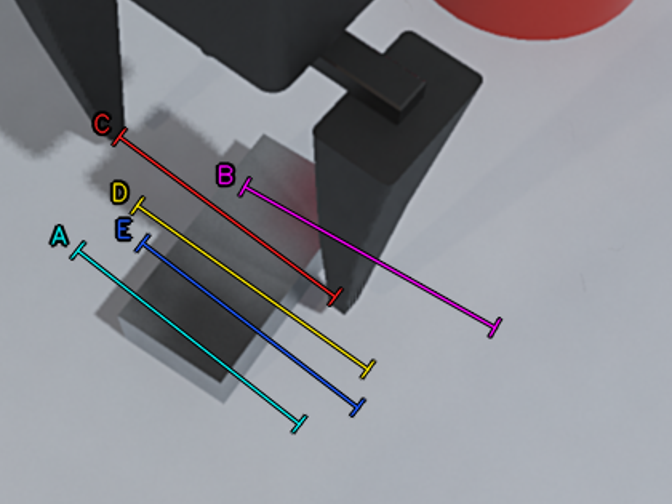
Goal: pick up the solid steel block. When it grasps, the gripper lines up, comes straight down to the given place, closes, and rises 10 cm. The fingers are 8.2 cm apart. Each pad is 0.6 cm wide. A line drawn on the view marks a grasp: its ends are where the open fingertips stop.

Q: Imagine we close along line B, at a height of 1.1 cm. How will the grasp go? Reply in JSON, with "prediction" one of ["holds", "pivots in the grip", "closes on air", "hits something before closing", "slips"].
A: {"prediction": "hits something before closing"}
